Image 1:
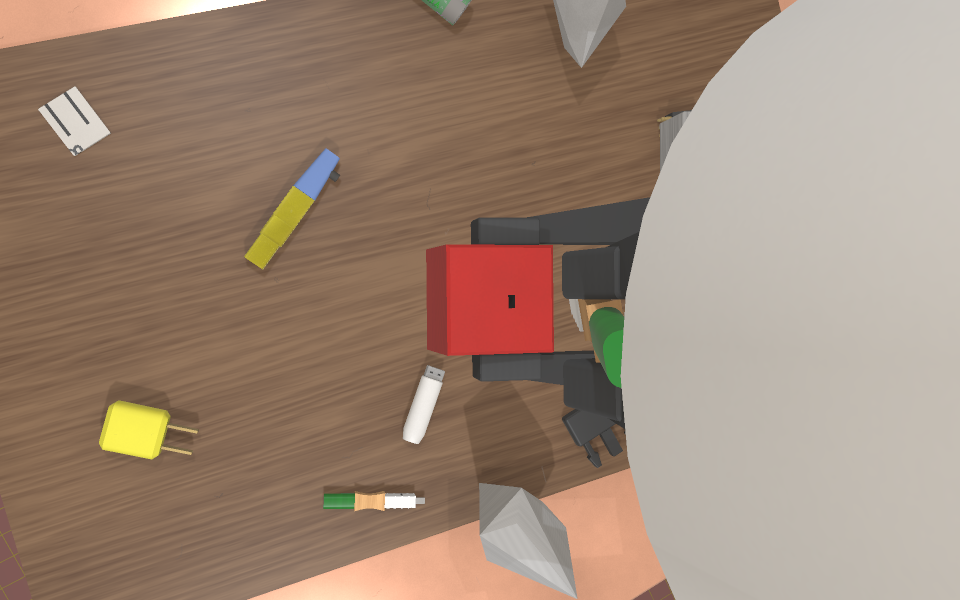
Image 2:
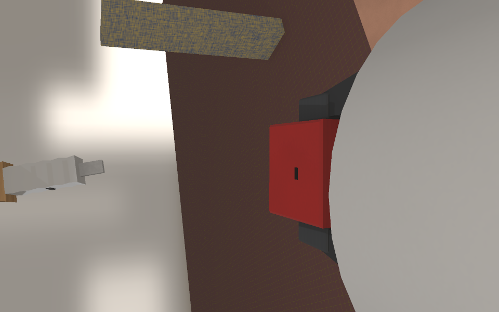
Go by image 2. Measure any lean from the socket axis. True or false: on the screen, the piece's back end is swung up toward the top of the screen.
False

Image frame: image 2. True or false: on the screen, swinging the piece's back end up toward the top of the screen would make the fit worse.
False

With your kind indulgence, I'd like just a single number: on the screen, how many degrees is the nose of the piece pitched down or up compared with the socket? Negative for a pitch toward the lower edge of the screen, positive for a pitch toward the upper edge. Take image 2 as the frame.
+9°

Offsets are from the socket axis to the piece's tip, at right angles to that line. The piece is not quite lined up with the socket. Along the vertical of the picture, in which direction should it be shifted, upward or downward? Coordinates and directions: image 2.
Downward

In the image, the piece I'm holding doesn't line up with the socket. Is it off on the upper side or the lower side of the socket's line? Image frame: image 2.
upper

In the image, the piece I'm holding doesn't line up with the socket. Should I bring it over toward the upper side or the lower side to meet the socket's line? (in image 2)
lower

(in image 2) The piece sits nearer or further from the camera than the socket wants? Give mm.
Further, 3 mm.

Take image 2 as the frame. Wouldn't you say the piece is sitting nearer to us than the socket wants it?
No

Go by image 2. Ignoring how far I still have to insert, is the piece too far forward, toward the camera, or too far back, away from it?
It's too far back.

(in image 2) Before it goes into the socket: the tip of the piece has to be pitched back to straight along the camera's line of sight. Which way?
Away from the lens

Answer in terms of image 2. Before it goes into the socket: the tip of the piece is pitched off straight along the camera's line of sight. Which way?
Toward the lens
